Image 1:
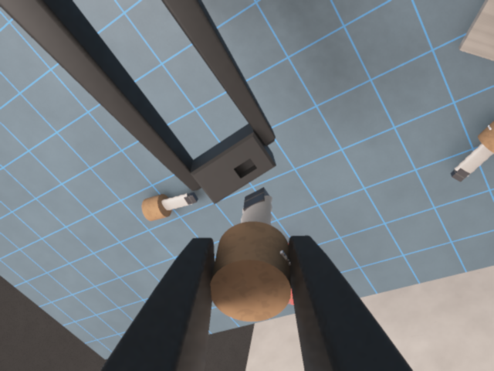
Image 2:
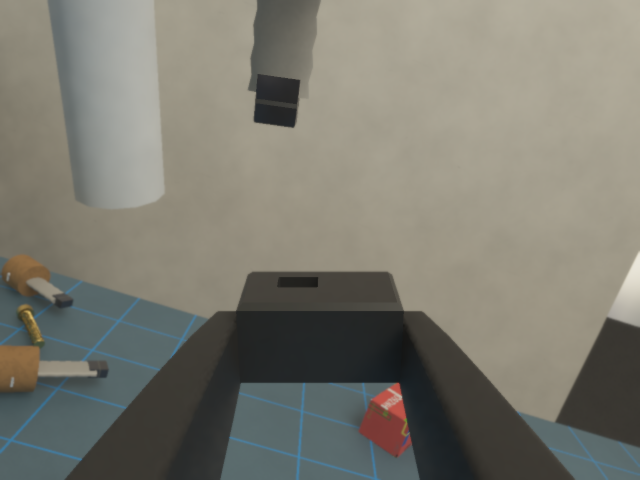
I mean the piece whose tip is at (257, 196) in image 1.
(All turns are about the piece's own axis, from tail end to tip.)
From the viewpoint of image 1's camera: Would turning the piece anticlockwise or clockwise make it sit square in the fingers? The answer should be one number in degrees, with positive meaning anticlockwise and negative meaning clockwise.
-31
